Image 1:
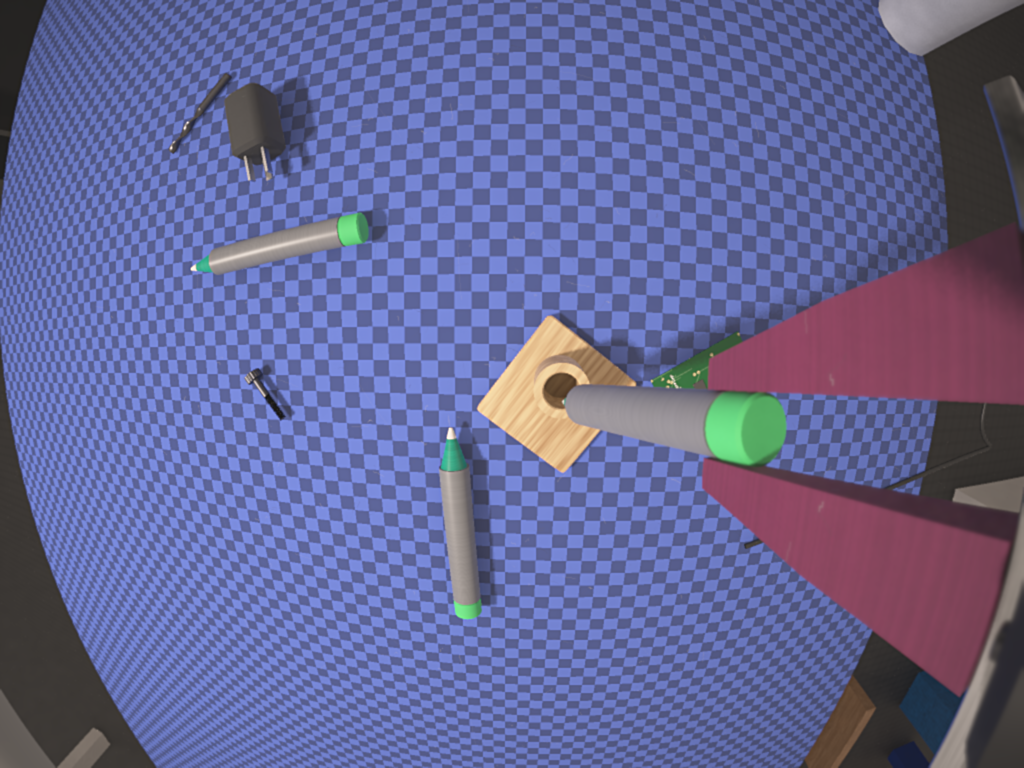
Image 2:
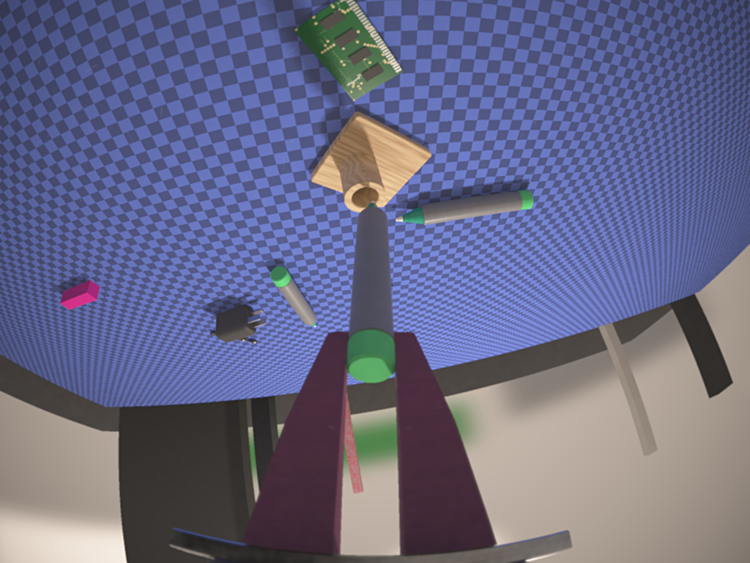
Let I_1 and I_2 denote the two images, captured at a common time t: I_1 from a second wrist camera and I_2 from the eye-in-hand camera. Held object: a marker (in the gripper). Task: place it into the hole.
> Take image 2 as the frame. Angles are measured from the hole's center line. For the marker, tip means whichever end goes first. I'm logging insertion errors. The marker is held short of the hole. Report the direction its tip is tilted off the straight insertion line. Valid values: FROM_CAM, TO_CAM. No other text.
FROM_CAM
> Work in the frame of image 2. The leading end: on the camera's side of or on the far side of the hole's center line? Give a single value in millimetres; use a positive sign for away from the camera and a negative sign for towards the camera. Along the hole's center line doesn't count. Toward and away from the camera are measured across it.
-0.4
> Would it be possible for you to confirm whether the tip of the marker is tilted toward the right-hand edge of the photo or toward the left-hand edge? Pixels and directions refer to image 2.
It is tilted toward the right-hand edge.
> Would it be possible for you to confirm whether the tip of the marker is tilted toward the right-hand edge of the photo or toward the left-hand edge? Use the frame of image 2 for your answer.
It is tilted toward the right-hand edge.
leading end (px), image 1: (564, 401)
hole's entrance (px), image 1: (562, 391)
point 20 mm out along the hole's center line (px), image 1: (564, 400)
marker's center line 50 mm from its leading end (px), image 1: (613, 408)
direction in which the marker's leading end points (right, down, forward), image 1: [-0.26, -0.02, 0.97]
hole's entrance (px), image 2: (365, 197)
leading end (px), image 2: (372, 202)
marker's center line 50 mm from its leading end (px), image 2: (372, 245)
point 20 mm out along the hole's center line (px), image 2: (370, 220)
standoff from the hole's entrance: 5.7 mm
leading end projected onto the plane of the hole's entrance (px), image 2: (371, 196)
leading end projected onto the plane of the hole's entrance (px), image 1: (563, 399)
